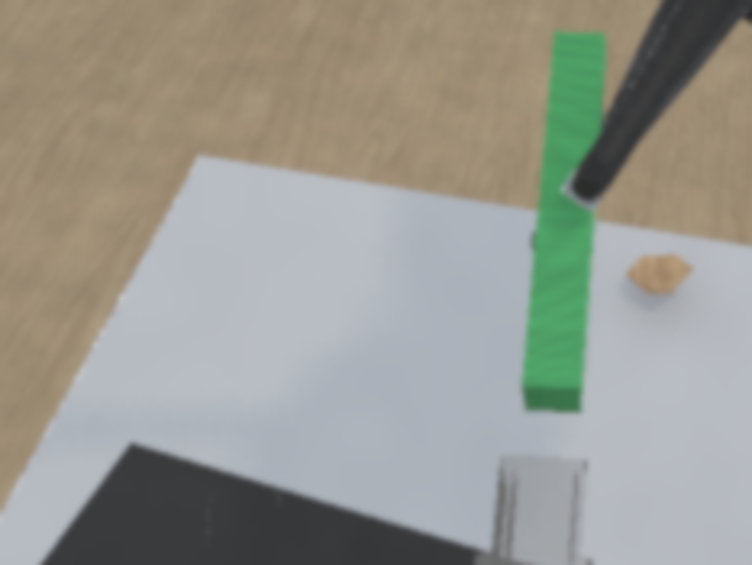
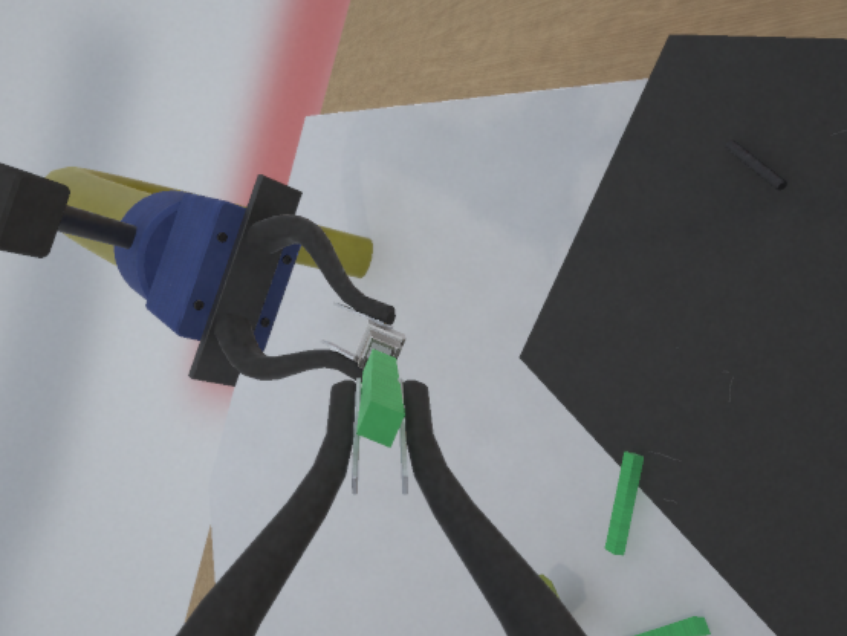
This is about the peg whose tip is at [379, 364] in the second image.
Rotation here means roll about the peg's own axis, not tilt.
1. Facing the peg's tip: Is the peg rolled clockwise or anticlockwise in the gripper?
Anticlockwise

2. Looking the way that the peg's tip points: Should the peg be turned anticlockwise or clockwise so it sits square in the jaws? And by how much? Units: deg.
23.0 deg anticlockwise

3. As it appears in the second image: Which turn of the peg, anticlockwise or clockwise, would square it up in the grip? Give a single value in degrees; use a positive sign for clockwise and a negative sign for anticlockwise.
-23.0

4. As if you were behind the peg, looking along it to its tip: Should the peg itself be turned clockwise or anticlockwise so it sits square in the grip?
Anticlockwise
